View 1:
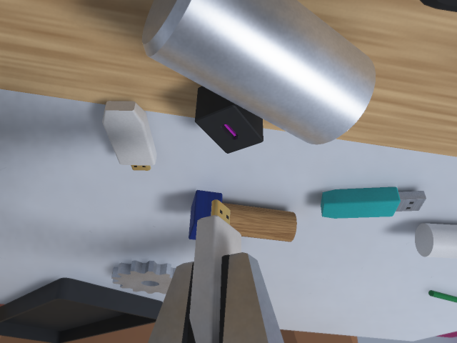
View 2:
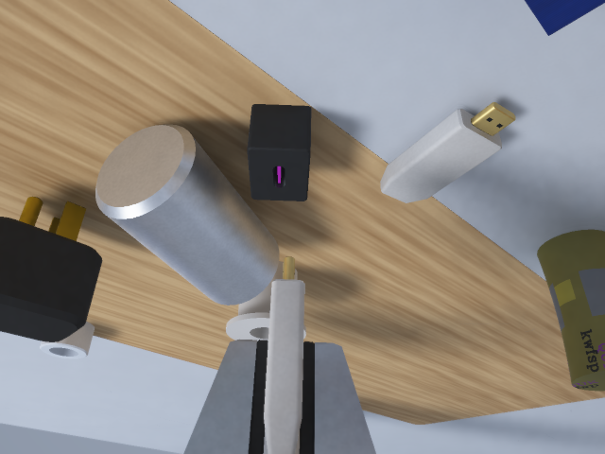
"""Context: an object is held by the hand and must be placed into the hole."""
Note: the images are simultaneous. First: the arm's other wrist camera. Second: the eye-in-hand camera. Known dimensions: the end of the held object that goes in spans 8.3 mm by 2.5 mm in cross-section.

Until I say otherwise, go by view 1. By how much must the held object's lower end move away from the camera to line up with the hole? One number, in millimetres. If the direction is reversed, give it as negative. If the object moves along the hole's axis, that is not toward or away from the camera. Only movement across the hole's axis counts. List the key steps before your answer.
View 1: tip at (221, 205), hole at (230, 132)
View 2: tip at (289, 264), hole at (279, 177)
Let g be the gap along the axis, d the offset away from view 1's camera, and s the offset to the right in view 1
s ≈ -2.0 mm
In view 1 it looks 21.9 mm out along the axis: 0.77 g + 0.63 d + 0.01 s = 21.9
In view 2 it looks 19.0 mm out along the axis: 0.79 g - 0.54 d - 0.31 s = 19.0
Solving: g = 25.6 mm, d = 3.5 mm
So: -3.5

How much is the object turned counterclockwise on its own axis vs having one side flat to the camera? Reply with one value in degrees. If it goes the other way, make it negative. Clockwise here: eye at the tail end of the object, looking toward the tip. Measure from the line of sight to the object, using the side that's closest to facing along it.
32

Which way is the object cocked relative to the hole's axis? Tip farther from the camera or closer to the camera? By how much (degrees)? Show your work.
If it were straight, the object would be seen about 62° from end-on
It's seen about 61° from end-on
Its tail end leans 62 - 61 = 1° closer to the camera, so its tip points farther from the camera
So: 1° farther

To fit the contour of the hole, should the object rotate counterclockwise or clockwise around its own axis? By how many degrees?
0°
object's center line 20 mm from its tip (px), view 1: (218, 270)
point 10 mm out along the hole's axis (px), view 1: (229, 156)
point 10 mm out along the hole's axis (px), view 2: (277, 210)
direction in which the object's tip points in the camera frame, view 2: [0.03, -0.85, 0.53]
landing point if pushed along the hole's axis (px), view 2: (292, 173)
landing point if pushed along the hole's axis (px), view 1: (223, 138)
